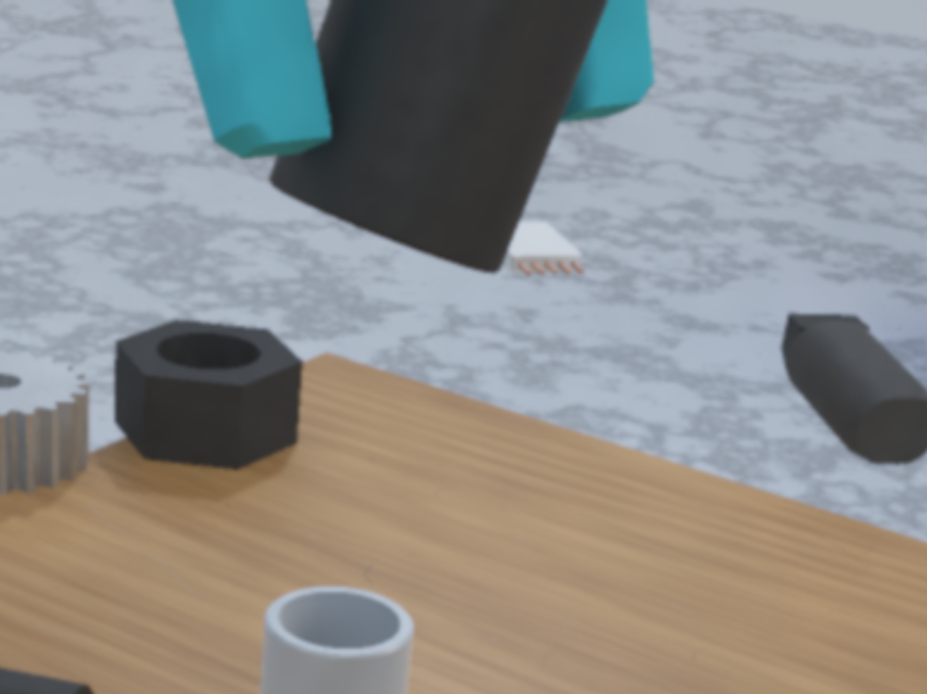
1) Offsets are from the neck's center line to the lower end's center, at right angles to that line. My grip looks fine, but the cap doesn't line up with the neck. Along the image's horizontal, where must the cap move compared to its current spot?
To the left of it.
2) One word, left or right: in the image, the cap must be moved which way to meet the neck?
left
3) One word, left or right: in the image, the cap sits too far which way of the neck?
right
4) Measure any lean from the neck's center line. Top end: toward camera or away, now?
away
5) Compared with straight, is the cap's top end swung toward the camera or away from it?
The top end is swung away from the camera.
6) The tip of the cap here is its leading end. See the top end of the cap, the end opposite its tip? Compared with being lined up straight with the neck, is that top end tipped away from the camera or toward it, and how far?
Away from the camera, 12.0 degrees.
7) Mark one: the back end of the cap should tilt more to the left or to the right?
left
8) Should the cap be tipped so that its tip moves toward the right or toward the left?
Its tip should move toward the right.
